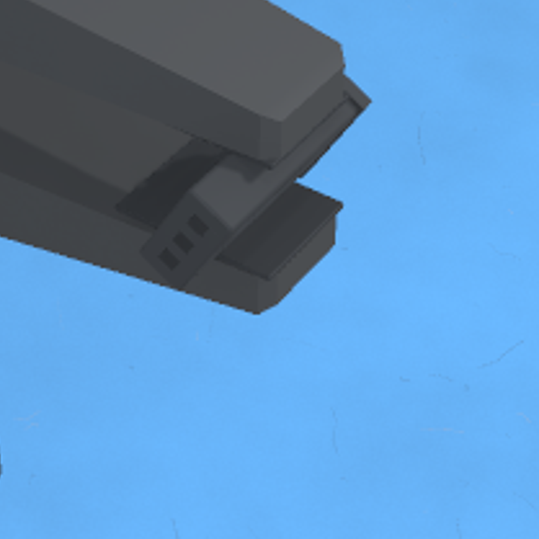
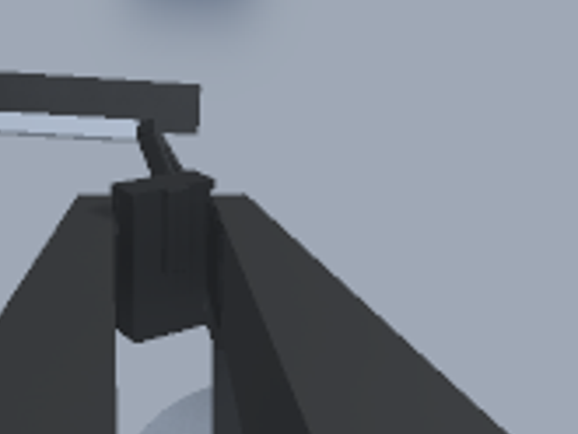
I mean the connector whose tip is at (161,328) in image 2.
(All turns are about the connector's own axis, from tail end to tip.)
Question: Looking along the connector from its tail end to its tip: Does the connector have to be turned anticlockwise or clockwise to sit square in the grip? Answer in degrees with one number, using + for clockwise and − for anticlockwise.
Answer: 30

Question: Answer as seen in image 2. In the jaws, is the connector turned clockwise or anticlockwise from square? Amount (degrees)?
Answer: anticlockwise, 30 degrees

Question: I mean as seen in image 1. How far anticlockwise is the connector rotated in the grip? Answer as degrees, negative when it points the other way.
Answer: -30

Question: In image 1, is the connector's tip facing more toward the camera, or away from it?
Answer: toward

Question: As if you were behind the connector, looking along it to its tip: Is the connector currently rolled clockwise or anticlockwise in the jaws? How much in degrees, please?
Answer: anticlockwise, 30 degrees
